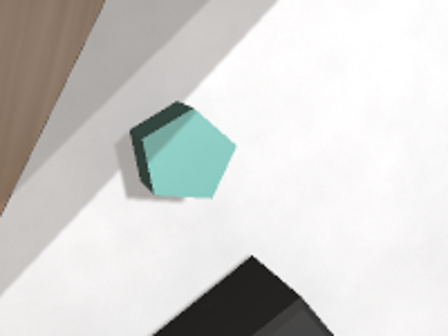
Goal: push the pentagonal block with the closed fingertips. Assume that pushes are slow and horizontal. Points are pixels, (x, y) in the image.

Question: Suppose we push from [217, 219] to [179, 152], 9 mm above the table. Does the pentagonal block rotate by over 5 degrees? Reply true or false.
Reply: false
